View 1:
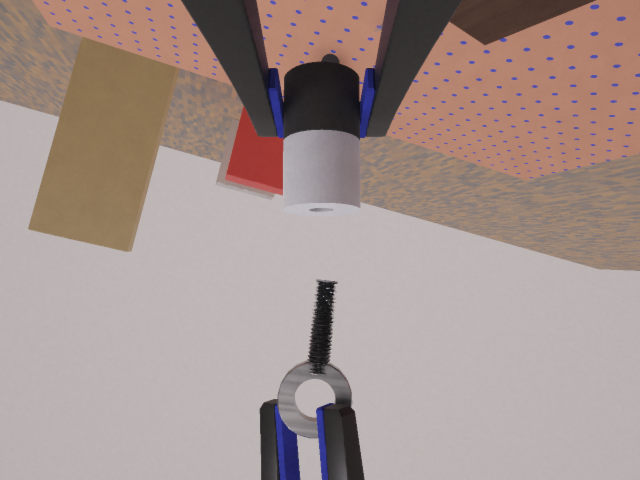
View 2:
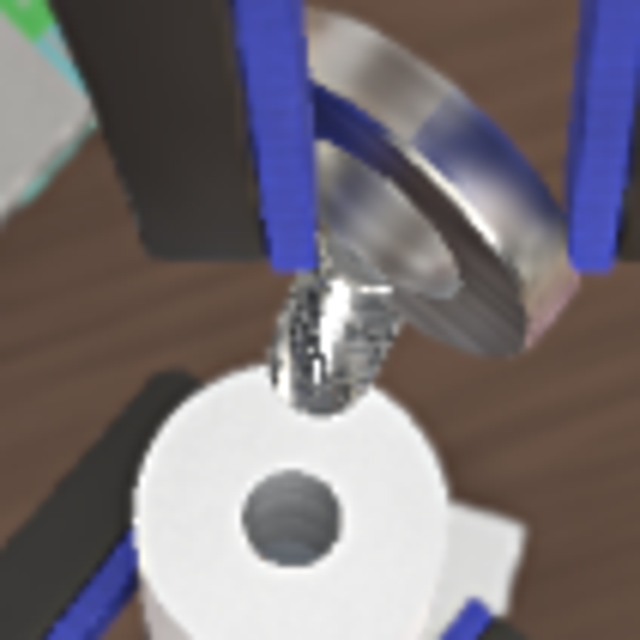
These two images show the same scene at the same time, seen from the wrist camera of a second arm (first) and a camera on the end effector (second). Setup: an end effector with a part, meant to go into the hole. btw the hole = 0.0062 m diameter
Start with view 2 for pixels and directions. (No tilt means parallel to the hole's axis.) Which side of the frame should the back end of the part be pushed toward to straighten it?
Left
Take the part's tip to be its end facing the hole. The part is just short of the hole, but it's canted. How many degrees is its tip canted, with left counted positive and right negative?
+5°
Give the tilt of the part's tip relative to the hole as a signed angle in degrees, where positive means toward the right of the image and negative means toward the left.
-5°
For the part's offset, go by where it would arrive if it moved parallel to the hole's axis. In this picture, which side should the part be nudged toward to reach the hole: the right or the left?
It should be nudged toward the left.
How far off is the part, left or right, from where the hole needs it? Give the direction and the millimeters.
0.8 mm right
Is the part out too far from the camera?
Yes
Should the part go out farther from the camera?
No
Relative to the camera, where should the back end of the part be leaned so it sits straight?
Away from the camera
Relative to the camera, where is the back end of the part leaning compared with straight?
Toward the camera
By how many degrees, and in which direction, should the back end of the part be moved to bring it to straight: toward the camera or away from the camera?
3°, away from the camera
